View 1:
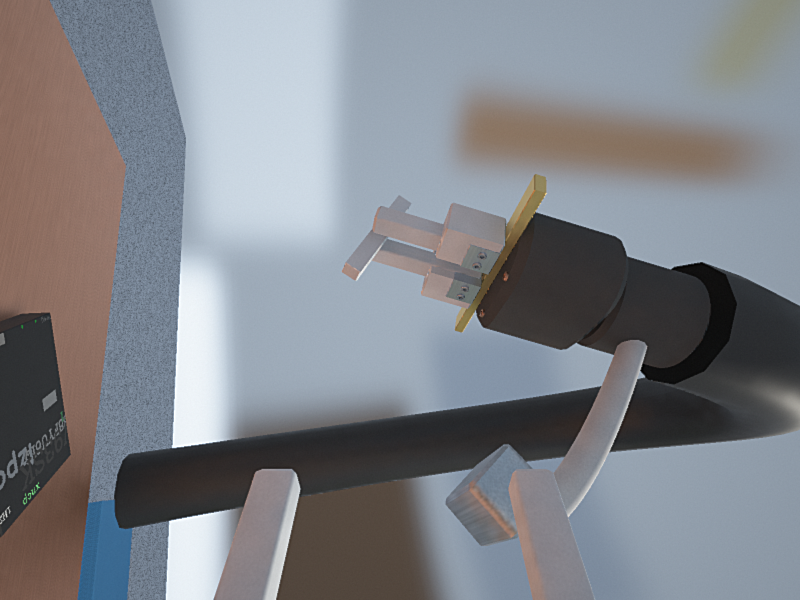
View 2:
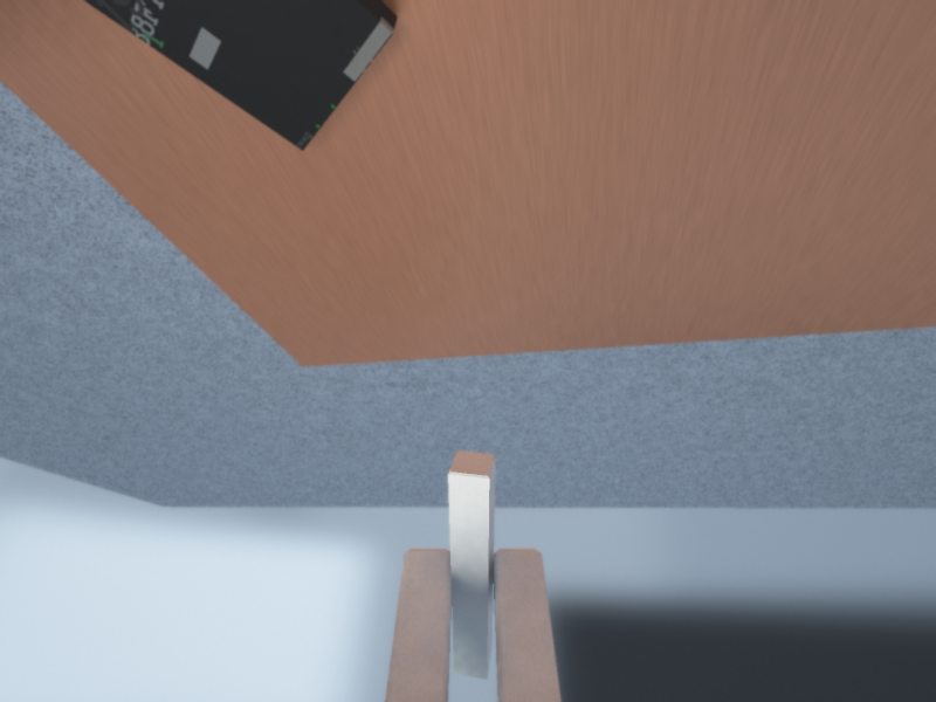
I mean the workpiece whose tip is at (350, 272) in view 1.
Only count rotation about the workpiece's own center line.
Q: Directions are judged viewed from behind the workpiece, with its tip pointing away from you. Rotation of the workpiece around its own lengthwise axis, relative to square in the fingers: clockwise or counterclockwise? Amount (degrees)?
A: counterclockwise, 11 deg
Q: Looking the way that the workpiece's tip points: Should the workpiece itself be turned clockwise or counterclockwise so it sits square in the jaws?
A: clockwise
